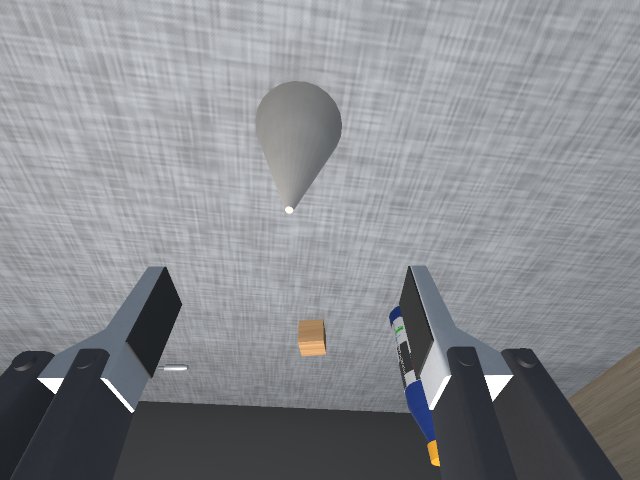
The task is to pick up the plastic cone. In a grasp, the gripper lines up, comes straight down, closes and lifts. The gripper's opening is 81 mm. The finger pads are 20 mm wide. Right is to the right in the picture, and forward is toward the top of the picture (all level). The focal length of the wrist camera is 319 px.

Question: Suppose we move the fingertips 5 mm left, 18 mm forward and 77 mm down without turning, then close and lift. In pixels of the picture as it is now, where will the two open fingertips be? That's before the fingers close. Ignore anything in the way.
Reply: (206, 147) and (367, 147)

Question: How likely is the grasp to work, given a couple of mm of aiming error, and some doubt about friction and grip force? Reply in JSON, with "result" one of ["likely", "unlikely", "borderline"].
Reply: {"result": "unlikely"}
